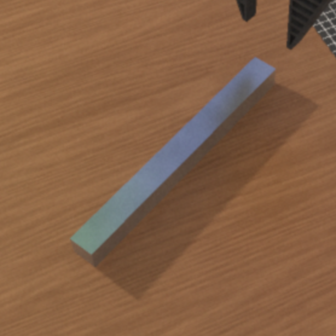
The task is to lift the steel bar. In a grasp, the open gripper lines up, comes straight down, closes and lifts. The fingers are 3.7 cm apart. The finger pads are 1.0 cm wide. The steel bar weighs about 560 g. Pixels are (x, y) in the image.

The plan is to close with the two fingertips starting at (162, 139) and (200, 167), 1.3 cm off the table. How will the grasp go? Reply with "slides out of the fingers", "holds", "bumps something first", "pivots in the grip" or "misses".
holds
